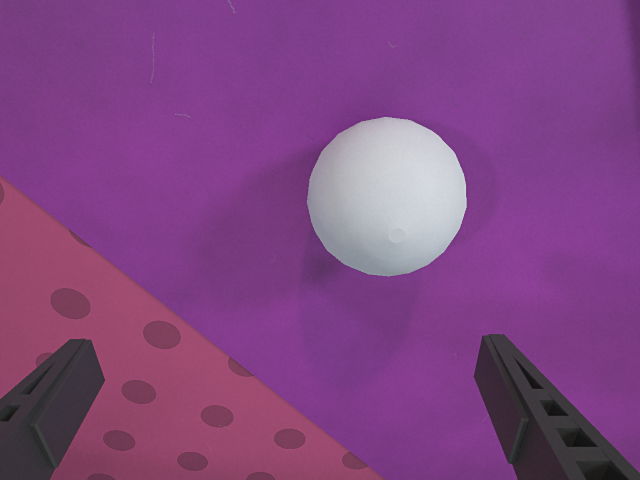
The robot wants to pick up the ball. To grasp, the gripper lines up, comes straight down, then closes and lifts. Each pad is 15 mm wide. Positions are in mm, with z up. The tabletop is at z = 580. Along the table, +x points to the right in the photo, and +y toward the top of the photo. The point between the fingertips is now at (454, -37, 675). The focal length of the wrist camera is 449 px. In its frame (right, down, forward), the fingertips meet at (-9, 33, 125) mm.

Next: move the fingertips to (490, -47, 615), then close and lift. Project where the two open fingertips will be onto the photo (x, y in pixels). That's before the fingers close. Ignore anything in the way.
(256, 269) and (514, 266)

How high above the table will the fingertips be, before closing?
35 mm

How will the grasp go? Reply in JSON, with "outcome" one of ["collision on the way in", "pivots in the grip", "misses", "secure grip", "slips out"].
{"outcome": "slips out"}
